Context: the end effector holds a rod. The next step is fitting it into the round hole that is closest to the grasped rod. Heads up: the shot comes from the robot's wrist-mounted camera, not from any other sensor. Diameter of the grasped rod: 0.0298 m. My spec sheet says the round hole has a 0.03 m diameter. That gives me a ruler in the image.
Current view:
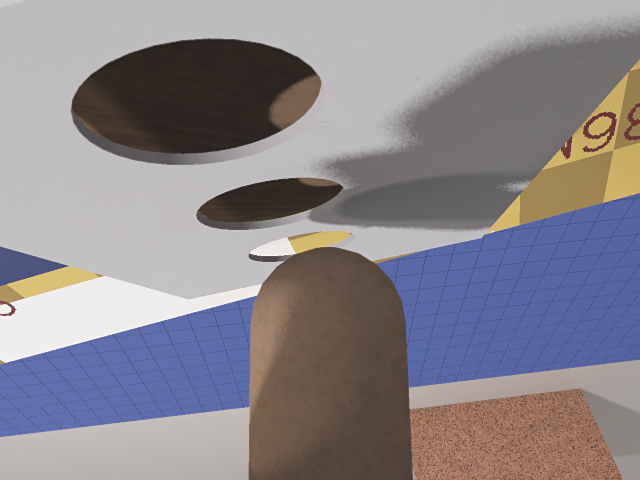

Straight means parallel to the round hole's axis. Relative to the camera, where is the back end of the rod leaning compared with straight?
Away from the camera
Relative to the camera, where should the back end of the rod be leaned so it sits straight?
Toward the camera
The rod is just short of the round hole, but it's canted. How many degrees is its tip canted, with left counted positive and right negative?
-10°
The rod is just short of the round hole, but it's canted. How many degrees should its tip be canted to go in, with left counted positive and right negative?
+10°
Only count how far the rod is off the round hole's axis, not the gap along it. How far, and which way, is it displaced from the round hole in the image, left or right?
9.1 mm right
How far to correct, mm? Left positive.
9.1 mm
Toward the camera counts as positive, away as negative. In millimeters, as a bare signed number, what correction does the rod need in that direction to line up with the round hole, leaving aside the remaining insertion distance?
1.5
